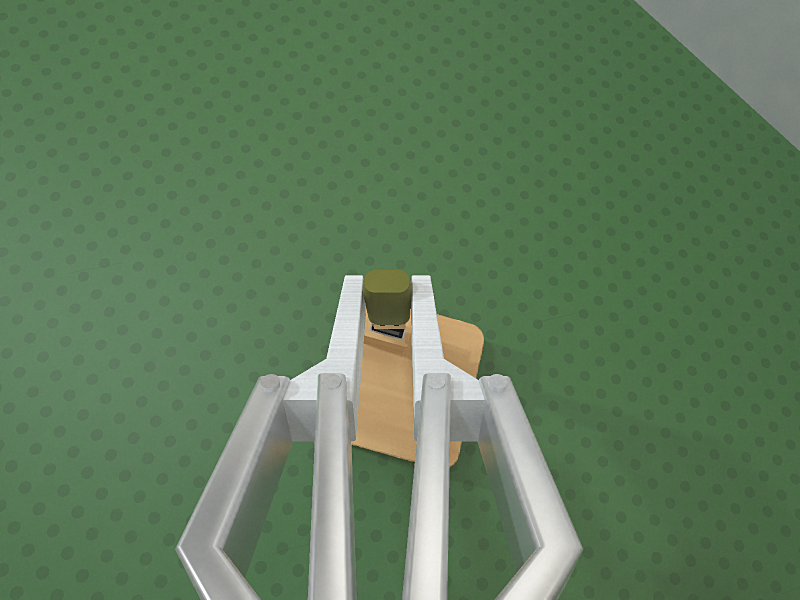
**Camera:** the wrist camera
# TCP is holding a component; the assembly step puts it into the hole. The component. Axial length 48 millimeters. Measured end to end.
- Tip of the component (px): (389,323)
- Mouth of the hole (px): (388,328)
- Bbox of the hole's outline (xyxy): [370, 317, 405, 338]
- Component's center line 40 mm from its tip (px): (387,289)
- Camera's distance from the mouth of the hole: 20.5 cm
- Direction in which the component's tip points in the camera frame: [0.00, 0.30, 0.95]

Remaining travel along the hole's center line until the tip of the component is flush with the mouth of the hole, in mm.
Hard to tell from nearly end-on: about 0 to 17 mm. A look from the side would help.
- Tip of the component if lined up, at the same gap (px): (389,323)
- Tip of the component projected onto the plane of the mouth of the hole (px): (388,327)

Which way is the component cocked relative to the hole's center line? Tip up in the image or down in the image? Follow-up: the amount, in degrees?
Down, 1°

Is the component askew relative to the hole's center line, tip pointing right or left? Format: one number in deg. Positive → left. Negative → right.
-5

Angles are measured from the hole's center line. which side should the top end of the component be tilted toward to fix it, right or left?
right

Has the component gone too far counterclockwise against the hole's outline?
Yes
